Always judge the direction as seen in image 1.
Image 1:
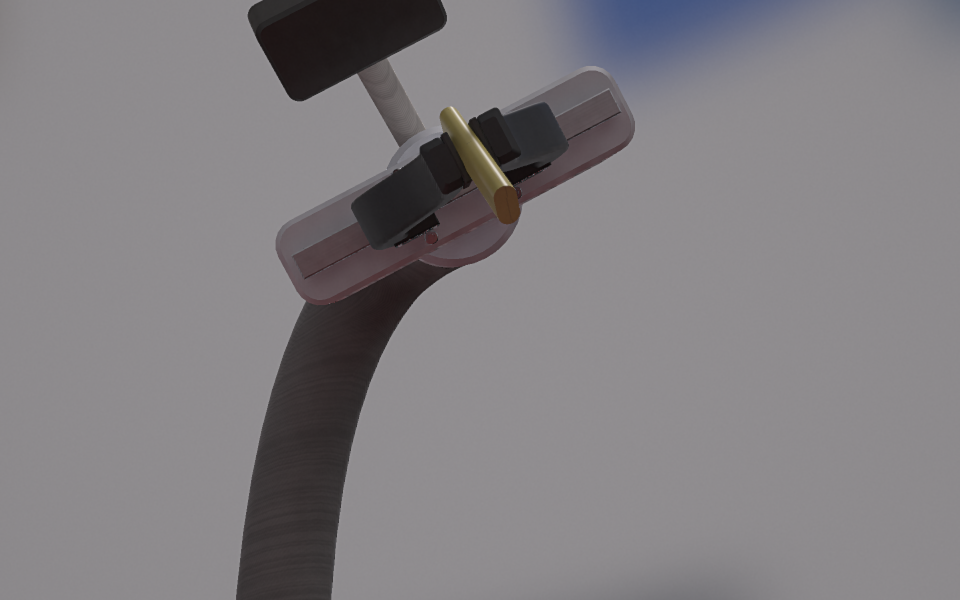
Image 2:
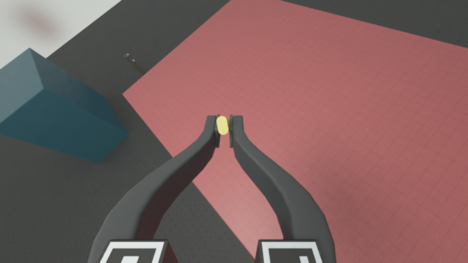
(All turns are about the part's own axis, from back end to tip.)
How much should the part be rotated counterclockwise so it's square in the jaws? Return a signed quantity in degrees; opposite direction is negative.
10

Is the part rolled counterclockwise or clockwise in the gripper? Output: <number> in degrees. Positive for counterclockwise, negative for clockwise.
-10
